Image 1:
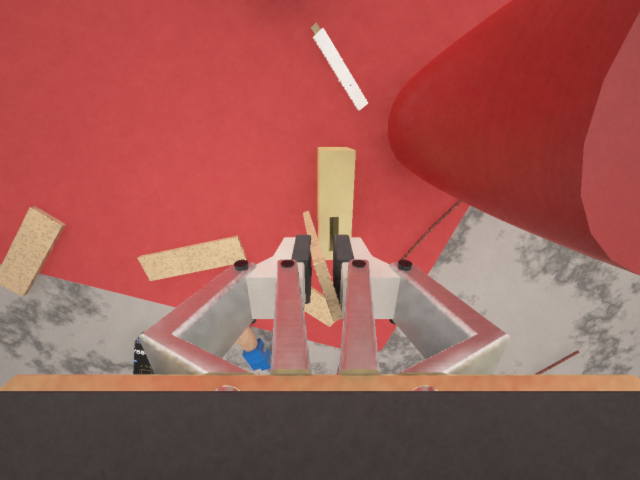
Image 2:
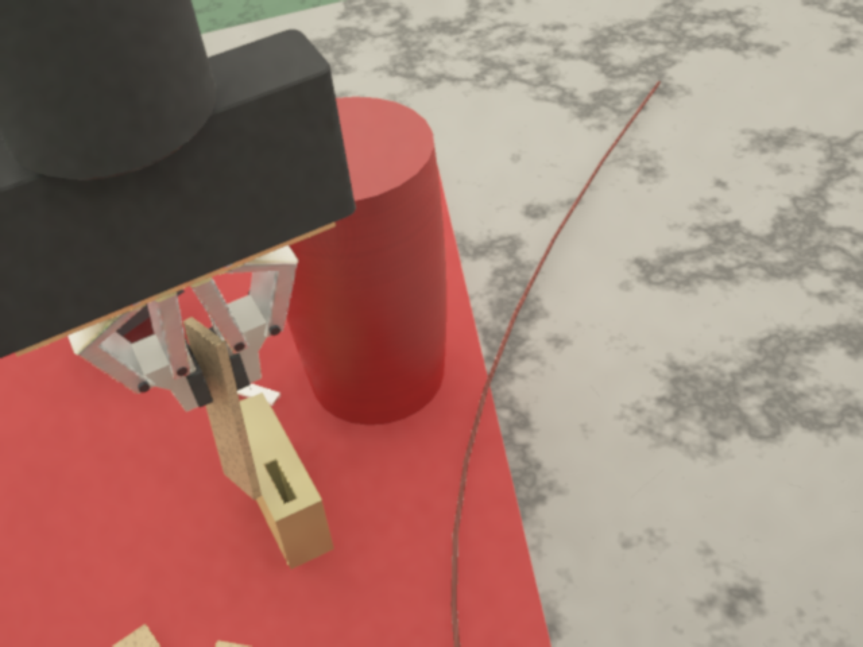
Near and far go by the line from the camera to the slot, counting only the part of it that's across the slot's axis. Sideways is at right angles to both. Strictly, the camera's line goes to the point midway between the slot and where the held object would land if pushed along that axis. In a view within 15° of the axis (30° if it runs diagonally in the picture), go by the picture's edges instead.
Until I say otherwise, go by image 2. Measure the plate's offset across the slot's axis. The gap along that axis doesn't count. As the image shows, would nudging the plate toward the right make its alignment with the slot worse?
No

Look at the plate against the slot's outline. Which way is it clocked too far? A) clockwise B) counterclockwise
B

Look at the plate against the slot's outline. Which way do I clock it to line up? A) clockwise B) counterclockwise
A

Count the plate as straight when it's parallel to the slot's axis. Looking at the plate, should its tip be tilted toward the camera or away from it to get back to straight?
away

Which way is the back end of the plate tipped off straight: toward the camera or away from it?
The back end is tipped away from the camera.

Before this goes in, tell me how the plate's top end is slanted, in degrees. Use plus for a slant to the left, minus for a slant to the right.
-3°

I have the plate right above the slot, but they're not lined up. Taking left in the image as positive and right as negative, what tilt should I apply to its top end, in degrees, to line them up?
3°

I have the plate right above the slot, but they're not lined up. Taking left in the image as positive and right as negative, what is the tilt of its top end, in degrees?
-3°

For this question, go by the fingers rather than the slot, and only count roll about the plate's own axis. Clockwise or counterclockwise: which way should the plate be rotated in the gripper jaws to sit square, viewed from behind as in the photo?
Clockwise

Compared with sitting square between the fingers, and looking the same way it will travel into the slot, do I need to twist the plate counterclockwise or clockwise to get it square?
clockwise

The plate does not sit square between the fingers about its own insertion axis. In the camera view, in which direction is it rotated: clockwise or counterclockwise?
Counterclockwise
